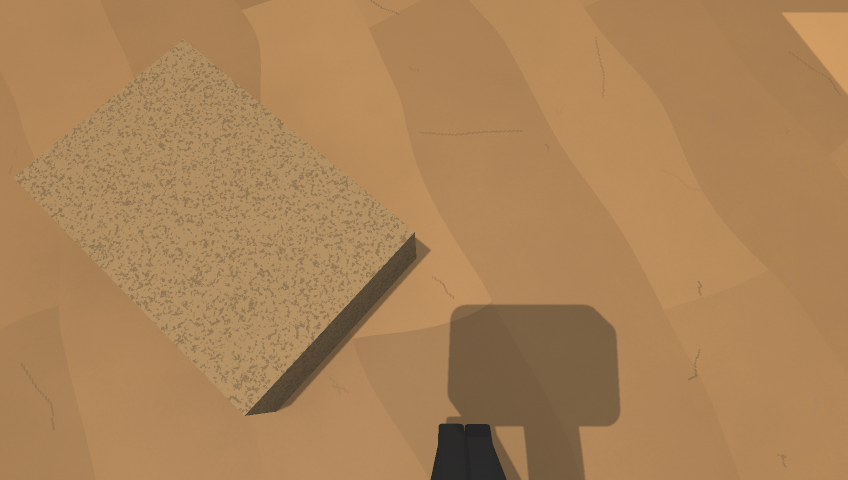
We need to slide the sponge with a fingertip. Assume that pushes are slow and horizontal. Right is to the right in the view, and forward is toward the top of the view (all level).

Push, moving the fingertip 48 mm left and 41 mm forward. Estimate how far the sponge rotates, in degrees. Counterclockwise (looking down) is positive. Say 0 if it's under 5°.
0

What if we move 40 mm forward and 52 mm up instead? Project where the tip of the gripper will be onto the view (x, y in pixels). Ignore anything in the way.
(479, 229)

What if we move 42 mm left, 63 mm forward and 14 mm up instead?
(310, 193)

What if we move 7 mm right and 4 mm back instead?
(488, 449)
